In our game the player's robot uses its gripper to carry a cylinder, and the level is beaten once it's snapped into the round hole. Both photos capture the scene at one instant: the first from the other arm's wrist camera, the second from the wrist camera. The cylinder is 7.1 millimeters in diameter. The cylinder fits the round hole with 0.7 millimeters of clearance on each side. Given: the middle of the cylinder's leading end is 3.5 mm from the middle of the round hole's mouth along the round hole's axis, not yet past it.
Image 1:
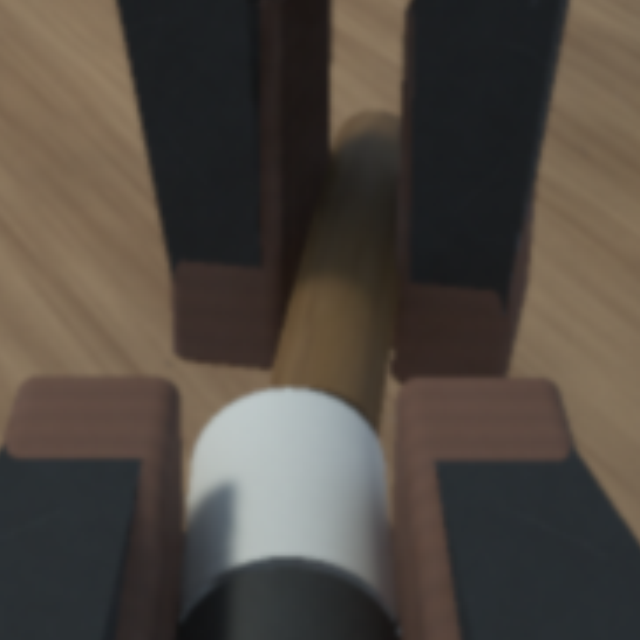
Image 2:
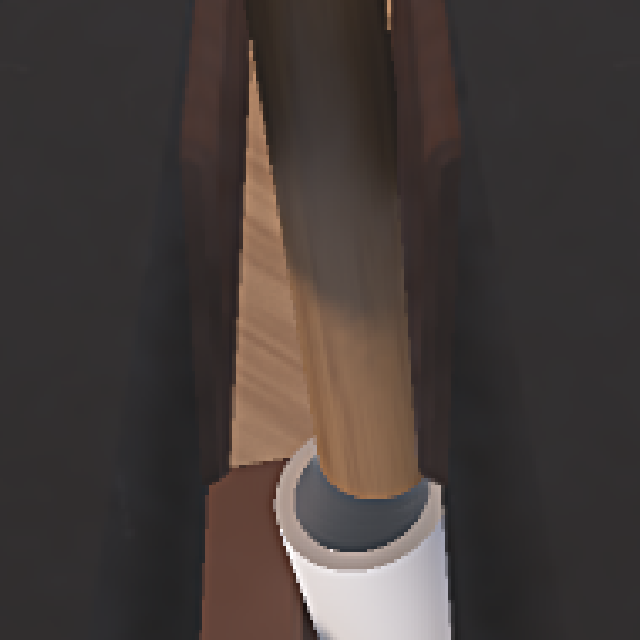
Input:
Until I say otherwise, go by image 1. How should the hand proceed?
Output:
Tilt the cylinder's rear end 7 degrees to the left, pivoting on its tip. Move the cylinder 2 mm to the left. Then slide it straight in.
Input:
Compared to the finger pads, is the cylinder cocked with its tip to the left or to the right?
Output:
Right
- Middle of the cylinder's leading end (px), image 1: [316, 441]
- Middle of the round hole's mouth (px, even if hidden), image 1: [288, 472]
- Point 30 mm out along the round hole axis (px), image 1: [288, 254]
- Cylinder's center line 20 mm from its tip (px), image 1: [346, 292]
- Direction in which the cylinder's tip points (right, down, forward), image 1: [-0.13, 0.50, -0.86]
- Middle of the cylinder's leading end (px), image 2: [376, 448]
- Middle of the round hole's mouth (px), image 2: [361, 490]
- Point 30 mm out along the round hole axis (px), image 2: [240, 111]
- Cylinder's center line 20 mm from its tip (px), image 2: [341, 195]
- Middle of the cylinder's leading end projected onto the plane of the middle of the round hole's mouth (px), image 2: [388, 486]
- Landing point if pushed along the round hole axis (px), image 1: [317, 472]
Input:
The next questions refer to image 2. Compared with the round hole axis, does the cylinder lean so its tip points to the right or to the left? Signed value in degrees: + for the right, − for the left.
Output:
-6
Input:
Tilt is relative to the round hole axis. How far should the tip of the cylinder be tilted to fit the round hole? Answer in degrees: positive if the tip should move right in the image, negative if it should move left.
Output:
+6°
